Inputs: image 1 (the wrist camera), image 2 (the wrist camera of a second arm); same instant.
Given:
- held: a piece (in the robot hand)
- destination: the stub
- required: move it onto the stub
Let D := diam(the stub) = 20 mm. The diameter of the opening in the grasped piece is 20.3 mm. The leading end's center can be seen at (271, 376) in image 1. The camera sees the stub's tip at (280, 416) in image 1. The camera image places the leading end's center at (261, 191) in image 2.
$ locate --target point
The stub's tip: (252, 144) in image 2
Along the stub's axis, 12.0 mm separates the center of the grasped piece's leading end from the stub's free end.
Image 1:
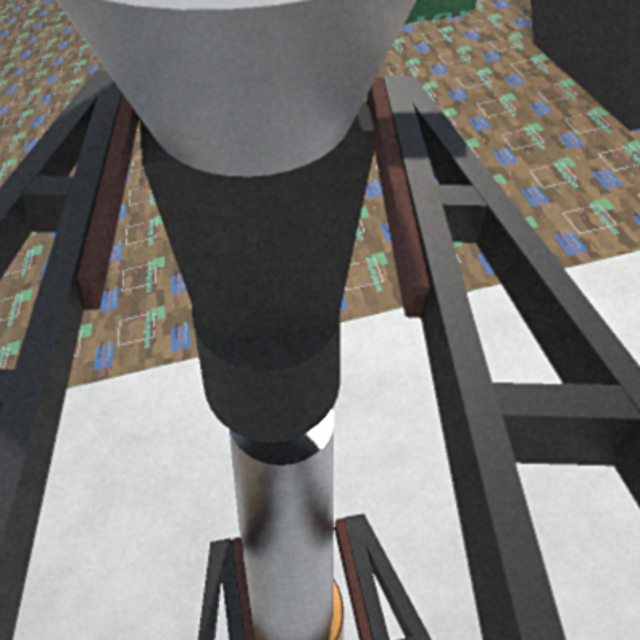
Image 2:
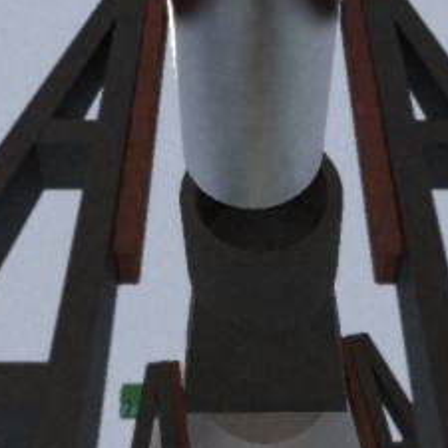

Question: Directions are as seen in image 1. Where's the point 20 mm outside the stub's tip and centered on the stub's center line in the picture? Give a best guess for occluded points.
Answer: (276, 341)
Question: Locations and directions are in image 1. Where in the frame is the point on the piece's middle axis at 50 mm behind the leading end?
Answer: (255, 164)
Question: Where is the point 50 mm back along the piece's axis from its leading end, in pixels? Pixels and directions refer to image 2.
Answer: (263, 345)
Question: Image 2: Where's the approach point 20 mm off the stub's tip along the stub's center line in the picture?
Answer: (252, 212)
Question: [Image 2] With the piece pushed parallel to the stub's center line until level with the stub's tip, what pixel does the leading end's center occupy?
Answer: (262, 149)
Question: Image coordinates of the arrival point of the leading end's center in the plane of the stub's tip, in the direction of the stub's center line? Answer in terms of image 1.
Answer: (274, 420)
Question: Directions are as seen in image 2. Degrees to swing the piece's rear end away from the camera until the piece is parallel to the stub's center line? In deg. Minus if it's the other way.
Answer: 5
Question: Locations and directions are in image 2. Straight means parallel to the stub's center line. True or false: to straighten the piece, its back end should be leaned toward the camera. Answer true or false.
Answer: false
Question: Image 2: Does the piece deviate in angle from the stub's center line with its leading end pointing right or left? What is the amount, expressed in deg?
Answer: Left, 1°
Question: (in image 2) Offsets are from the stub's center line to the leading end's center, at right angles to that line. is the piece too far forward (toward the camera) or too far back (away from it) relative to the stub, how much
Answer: too far forward, 0.7 mm
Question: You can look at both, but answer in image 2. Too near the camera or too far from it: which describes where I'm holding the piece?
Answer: Too near the camera.
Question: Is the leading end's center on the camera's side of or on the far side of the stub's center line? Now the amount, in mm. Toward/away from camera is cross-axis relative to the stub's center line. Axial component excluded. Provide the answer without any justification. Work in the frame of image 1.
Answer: Camera's side, 0.9 mm
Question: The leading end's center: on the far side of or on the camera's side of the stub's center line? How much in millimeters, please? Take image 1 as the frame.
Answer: Camera's side, 0.9 mm
